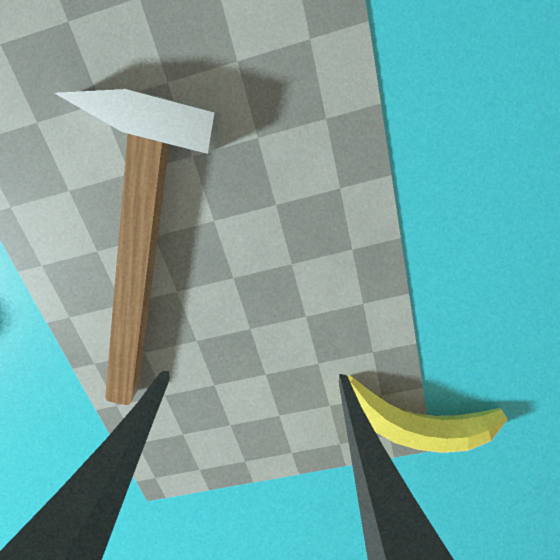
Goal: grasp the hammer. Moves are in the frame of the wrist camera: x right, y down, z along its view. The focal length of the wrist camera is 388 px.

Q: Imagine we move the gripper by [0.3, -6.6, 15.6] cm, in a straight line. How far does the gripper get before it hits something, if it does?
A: About 15.7 cm
